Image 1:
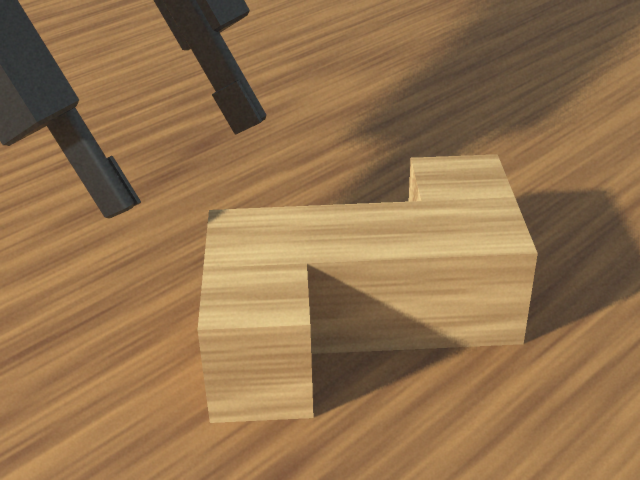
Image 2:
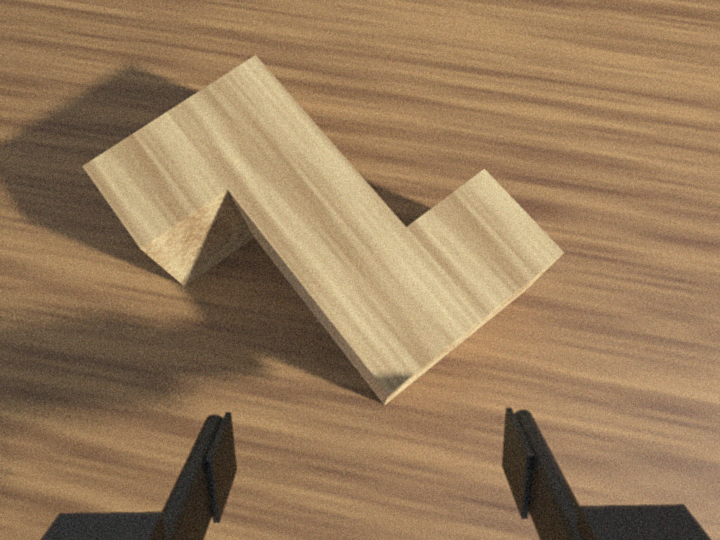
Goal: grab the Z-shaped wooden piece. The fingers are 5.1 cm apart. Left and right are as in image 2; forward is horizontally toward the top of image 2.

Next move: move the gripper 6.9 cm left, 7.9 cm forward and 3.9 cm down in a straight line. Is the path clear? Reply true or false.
false
